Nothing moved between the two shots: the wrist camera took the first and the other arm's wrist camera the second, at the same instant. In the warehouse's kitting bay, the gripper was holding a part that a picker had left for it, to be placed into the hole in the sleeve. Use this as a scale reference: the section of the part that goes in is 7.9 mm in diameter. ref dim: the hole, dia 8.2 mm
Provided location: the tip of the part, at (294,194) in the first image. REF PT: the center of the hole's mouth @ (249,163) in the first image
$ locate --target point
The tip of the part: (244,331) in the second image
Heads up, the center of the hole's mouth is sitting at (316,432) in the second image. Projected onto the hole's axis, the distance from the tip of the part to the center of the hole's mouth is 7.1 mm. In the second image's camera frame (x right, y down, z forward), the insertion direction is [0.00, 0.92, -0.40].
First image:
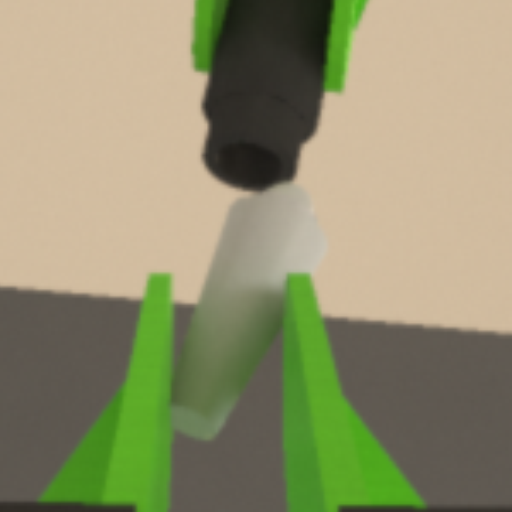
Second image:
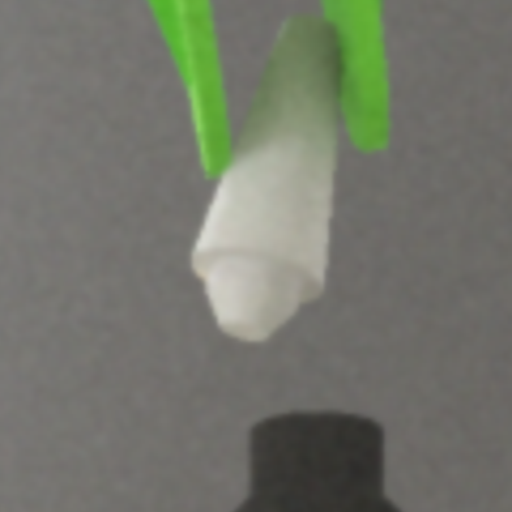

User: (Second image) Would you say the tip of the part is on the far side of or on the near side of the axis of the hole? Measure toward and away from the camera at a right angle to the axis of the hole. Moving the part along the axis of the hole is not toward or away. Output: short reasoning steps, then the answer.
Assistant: The second image: tip at (244,331), hole at (316,432)
The first image: tip at (294,194), hole at (249,163)
Let g be the gap along the axis, d the offset away from the second image's camera, and s the offset to the right in the second image
s ≈ -6.2 mm
In the second image it looks 8.5 mm out along the axis: 0.95 g - 0.3 d - 0.01 s = 8.5
In the first image it looks 2.2 mm out along the axis: 0.81 g + 0.58 d + 0.07 s = 2.2
Solving: g = 7.2 mm, d = -5.5 mm
Final answer: near side

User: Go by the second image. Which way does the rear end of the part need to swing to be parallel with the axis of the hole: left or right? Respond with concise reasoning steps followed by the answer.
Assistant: Tip at (244,331)
20 mm back along its center line: (292,125)
If it were straight, that would be at (246,121)
The difference has a component of 45.4 px right
At about 11.24 px/mm, that's 45.4 / 11.24 = 4.0 mm
Its rear end leans asin(4.0 / 20) = 12° that way, so its tip points left
Final answer: left
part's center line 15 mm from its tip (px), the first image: (244,302)
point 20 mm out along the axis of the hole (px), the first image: (217,309)
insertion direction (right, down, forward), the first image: [0.19, -0.74, 0.65]
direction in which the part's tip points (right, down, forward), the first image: [0.39, -0.69, 0.61]
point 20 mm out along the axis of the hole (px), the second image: (315,220)
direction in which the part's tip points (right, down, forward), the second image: [-0.20, 0.90, -0.38]
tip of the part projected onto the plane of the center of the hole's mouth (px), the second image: (243,411)
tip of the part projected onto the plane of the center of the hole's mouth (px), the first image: (303,143)
